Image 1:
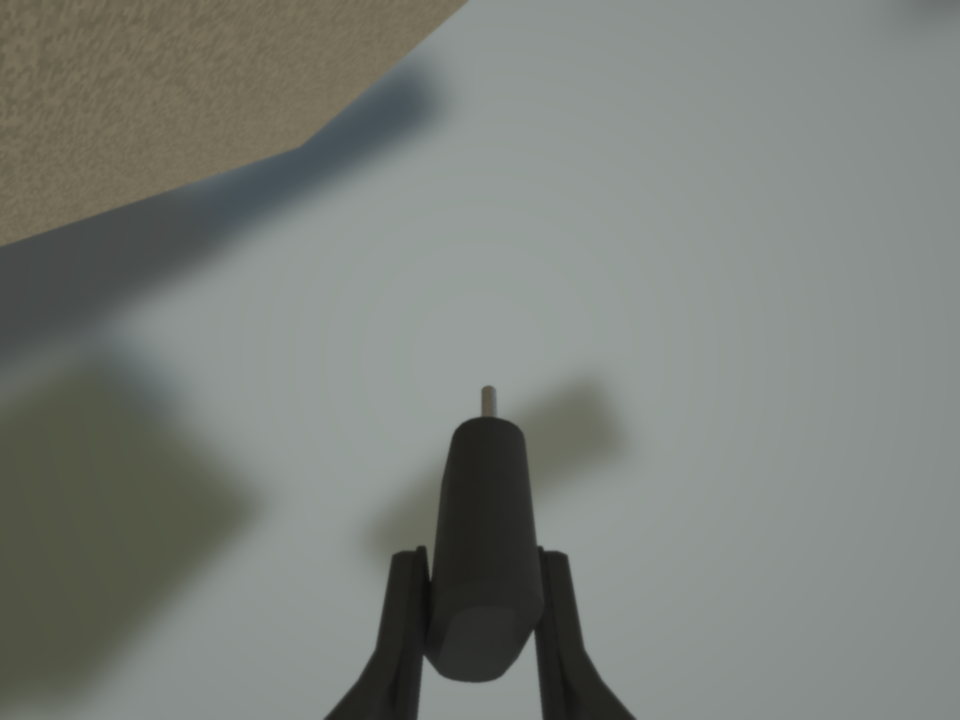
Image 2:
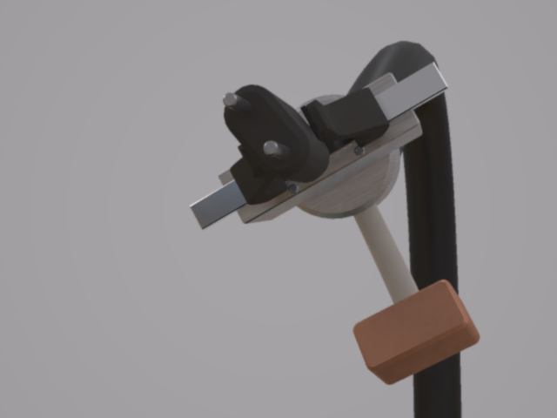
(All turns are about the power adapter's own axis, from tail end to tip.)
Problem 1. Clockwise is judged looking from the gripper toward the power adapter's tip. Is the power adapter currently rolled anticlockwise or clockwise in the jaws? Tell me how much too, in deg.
Clockwise, 11.5°
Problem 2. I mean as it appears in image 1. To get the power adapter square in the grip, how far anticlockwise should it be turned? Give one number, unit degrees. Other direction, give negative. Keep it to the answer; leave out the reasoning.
11.5
